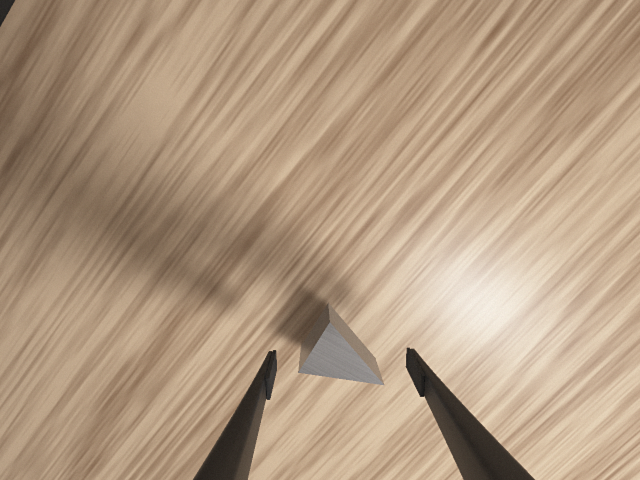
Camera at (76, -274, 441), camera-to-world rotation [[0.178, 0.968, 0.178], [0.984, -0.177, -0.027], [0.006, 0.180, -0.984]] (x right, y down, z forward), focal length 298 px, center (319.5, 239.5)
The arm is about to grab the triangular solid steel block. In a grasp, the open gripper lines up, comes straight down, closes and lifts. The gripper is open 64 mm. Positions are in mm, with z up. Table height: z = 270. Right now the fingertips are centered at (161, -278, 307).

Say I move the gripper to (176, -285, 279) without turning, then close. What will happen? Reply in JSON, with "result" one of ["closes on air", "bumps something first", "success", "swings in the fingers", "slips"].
{"result": "success"}
